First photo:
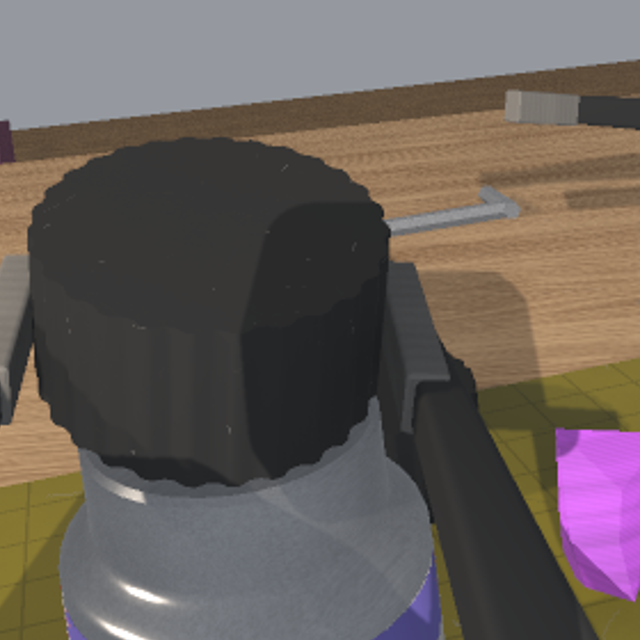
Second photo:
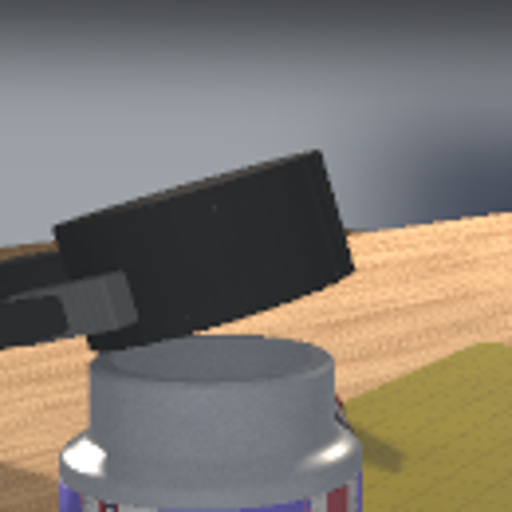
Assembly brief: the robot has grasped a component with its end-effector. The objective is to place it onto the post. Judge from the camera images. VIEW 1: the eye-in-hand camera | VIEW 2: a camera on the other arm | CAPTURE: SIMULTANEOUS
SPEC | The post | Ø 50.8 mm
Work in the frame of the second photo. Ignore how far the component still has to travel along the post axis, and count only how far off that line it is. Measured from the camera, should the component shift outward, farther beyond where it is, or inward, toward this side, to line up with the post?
Inward
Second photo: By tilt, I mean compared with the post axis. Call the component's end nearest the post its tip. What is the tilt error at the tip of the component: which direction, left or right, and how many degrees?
Right, 17°
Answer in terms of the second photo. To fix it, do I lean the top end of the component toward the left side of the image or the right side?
Right side
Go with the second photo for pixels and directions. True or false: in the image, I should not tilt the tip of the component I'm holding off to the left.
False
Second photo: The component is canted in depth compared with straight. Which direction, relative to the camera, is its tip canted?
Toward the camera
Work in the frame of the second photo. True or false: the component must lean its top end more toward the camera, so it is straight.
True
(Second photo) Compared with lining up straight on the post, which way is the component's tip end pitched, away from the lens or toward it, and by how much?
Toward the lens, 4°
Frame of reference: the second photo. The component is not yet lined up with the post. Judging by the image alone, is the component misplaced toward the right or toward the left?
Toward the right
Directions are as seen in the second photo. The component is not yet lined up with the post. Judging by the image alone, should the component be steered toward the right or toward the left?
Toward the left
